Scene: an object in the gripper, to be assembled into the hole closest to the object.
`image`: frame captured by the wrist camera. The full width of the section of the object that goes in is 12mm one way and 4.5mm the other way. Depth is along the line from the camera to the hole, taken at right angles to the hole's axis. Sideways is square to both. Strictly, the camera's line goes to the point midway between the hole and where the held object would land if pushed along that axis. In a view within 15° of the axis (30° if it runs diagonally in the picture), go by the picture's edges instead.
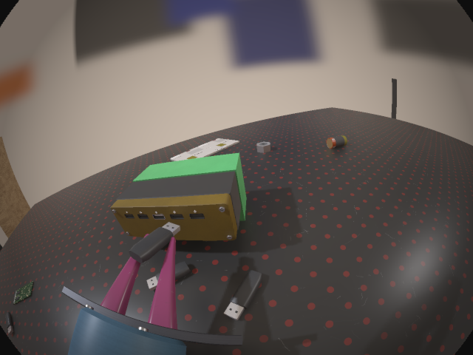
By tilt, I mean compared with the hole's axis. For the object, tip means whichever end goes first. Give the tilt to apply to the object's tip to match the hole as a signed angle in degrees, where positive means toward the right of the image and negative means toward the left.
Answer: -18°
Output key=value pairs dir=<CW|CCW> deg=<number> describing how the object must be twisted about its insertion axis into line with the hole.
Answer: dir=CCW deg=10
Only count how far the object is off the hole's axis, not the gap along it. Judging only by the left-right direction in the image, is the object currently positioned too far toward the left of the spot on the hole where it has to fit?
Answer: No
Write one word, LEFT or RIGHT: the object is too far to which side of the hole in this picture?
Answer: RIGHT
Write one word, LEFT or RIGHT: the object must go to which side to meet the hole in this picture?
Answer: LEFT
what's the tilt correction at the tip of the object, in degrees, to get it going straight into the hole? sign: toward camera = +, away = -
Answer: +5°
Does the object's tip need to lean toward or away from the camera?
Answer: It needs to lean toward the camera.
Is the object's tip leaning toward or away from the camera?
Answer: It's leaning away from the camera.
